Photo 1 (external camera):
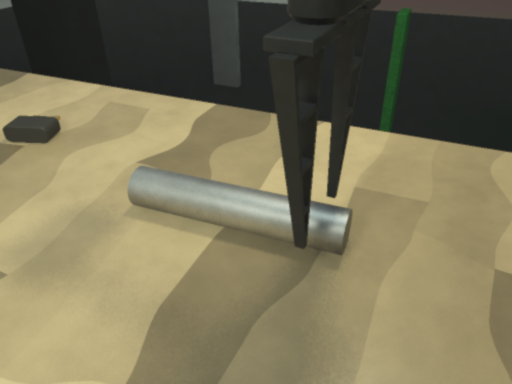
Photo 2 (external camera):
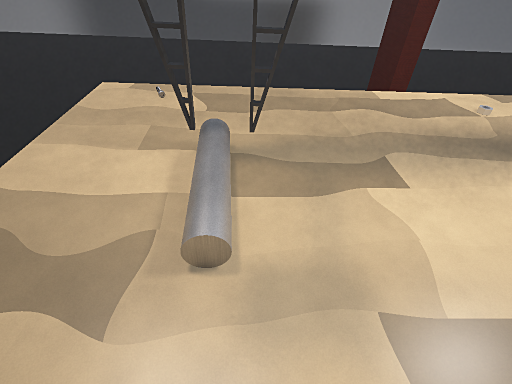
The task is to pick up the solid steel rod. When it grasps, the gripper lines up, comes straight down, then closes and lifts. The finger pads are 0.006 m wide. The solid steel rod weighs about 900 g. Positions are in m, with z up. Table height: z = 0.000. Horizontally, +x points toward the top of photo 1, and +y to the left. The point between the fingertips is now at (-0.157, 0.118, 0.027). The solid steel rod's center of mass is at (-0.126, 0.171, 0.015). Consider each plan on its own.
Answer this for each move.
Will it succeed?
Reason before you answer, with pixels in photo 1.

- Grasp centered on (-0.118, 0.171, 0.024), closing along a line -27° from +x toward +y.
Open fingertips: (215, 208) and (251, 172)
Their height above the table: 0.024 m
Way in: clear.
The fingers overlap it by 0.006 m from their tips.
They meet a corner or a slope.
That's too steep for friction to hold.
Answer: No.

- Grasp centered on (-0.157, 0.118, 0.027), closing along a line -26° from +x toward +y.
Open fingertips: (302, 243) and (330, 197)
Their height above the table: 0.027 m
Way in: clear.
The fingers overlap it by 0.004 m from their tips.
They meet a corner or a slope.
That's too steep for friction to hold.
Answer: No.
